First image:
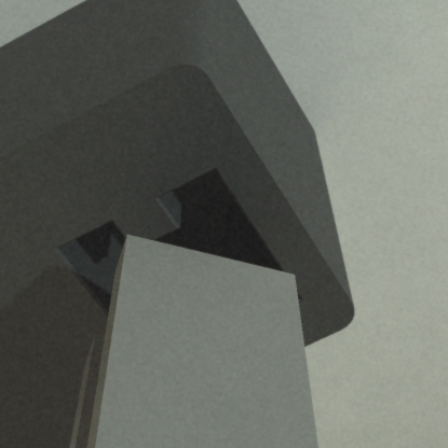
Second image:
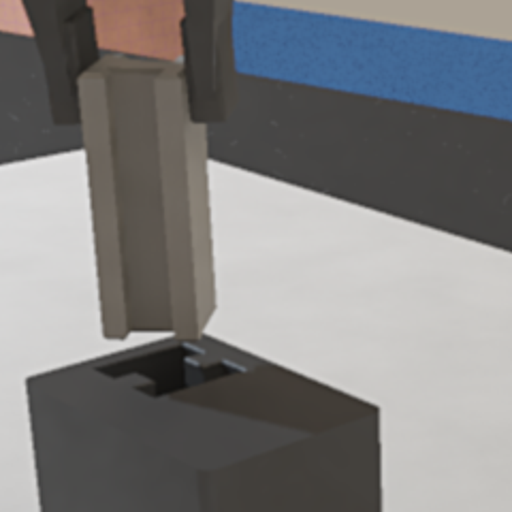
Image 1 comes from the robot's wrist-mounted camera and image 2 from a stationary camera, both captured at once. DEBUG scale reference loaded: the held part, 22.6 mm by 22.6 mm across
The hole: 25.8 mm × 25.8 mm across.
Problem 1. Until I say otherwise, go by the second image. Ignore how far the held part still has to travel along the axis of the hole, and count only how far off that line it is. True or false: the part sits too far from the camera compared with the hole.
True
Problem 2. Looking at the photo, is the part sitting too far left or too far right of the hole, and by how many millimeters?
Too far left, 1 mm
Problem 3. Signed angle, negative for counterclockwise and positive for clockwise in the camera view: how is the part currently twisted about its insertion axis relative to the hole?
-43°
